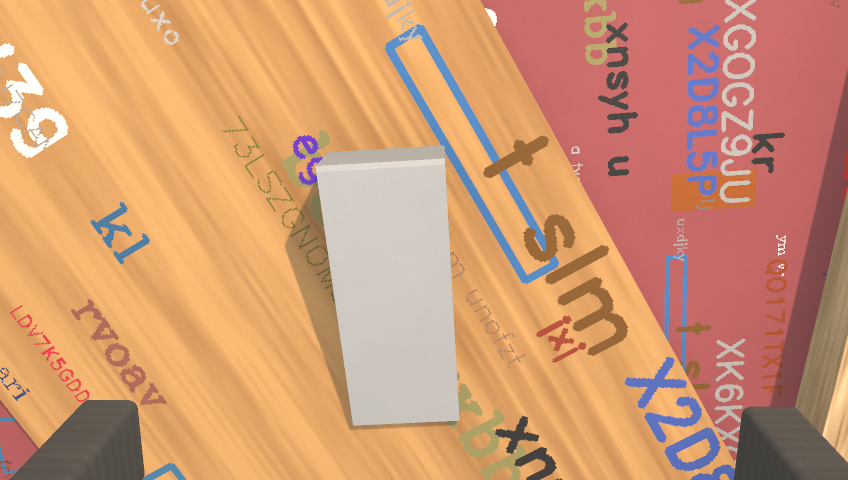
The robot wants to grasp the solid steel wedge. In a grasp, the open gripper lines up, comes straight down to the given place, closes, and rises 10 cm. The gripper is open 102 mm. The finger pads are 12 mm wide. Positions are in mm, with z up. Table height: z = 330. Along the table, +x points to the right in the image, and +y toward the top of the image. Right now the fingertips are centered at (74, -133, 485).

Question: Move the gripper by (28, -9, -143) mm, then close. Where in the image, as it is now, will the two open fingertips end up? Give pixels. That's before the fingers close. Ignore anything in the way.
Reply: (373, 257) and (663, 259)

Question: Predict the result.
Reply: A finger hits the solid steel wedge on the way in.
